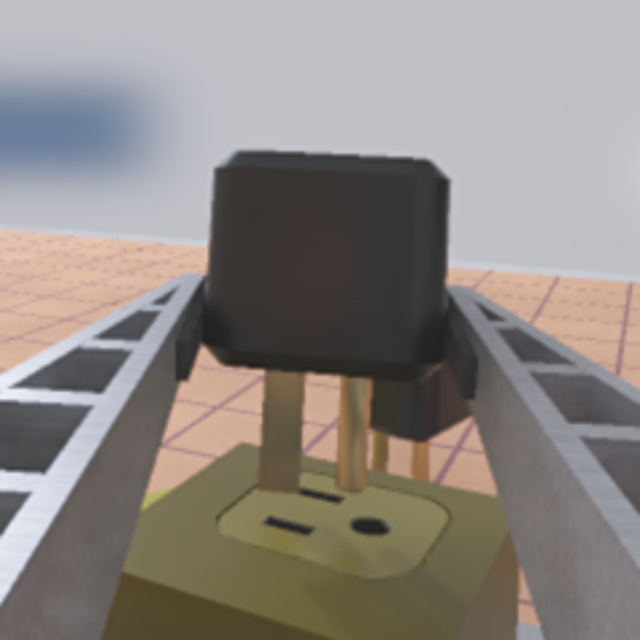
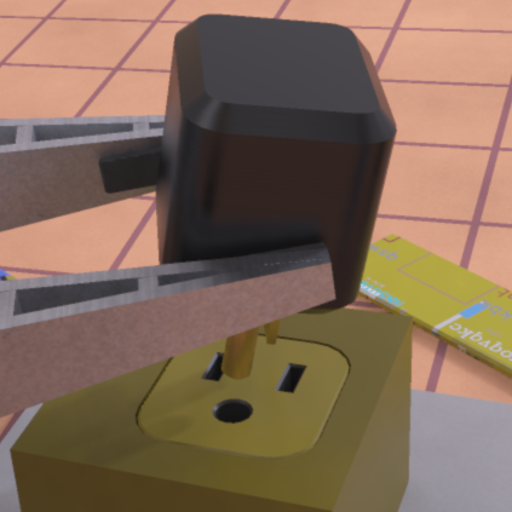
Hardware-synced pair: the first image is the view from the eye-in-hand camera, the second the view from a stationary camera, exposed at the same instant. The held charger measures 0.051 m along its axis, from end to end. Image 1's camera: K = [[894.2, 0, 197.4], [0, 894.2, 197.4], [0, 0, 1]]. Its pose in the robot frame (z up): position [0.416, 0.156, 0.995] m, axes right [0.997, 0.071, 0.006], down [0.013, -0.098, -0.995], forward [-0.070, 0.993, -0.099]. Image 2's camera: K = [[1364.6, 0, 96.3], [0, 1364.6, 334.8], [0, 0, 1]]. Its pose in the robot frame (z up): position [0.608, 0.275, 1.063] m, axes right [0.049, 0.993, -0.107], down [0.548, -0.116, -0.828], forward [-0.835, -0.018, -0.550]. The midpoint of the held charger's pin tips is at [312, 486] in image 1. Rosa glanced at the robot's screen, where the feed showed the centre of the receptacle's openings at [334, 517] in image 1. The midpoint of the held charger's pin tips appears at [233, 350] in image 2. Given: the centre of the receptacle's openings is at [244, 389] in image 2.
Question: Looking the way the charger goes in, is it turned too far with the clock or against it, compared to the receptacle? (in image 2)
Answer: Against it

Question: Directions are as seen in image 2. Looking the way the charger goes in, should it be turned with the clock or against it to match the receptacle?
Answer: With it

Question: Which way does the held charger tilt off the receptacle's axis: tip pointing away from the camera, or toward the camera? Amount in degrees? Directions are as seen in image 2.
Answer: Away, 2°

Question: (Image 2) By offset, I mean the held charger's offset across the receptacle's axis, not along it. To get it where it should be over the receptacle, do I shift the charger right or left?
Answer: right

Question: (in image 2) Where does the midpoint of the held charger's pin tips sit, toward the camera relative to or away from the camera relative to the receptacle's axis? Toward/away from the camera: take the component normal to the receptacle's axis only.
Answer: Away

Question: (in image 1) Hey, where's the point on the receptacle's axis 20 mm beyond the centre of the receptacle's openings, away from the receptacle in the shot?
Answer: [337, 394]

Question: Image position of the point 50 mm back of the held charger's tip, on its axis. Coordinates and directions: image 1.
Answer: [329, 169]

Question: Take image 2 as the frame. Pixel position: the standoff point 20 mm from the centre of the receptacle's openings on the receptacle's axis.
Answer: [238, 285]

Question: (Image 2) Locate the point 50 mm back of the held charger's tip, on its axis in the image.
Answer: [282, 67]

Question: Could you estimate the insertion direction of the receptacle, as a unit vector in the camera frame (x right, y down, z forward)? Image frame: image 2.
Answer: [0.11, 0.83, 0.55]

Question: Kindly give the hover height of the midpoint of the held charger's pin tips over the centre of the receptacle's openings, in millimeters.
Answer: 5.5 mm

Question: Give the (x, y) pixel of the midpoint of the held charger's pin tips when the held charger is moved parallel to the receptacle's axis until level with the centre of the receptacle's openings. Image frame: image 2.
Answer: [235, 377]

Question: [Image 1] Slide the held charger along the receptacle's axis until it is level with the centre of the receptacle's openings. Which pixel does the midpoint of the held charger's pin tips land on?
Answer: [311, 519]

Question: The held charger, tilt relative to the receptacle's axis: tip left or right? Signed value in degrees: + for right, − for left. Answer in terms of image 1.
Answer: -2

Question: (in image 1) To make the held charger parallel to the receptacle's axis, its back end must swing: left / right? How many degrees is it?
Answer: Left, 2°
